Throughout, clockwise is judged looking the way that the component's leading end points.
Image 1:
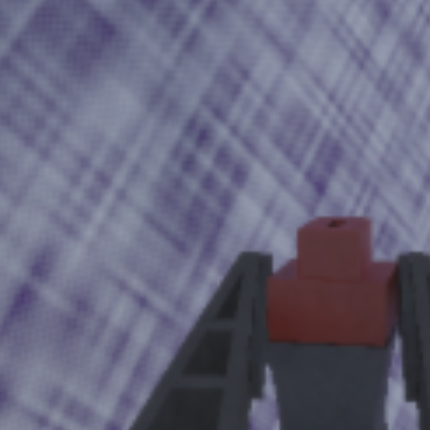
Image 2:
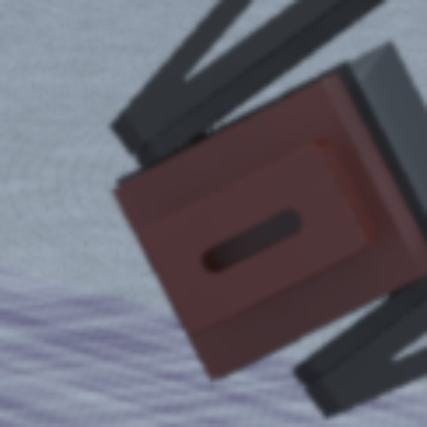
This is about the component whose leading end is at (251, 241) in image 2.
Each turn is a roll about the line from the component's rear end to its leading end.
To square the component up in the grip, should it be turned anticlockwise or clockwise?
clockwise
